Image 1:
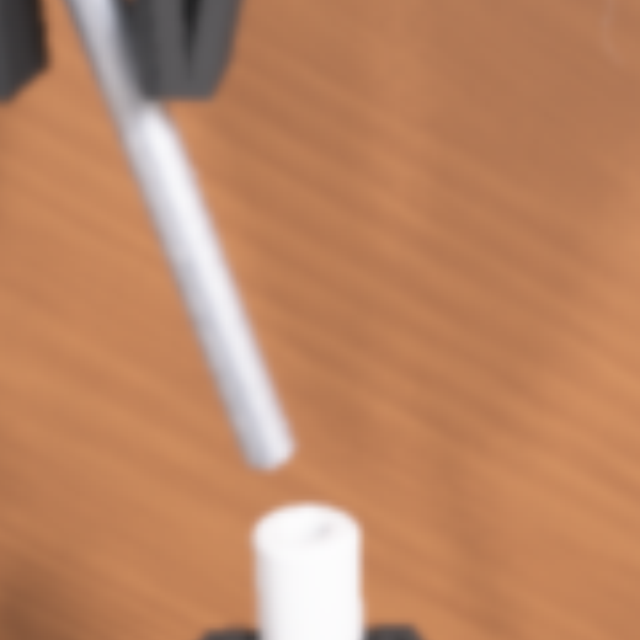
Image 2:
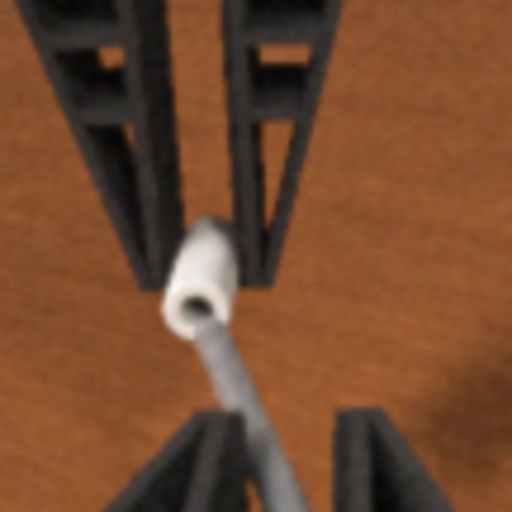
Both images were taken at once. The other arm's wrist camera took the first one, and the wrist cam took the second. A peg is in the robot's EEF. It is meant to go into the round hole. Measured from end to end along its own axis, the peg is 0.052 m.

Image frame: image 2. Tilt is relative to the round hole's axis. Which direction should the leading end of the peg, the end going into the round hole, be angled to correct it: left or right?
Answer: right
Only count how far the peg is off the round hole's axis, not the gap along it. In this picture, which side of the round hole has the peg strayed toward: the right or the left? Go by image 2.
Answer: It has strayed toward the right.
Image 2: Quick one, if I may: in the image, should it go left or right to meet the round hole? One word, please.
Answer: left
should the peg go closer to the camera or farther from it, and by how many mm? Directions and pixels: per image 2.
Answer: farther from the camera, 1 mm
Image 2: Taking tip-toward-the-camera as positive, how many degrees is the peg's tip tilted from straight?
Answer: -5.9 degrees
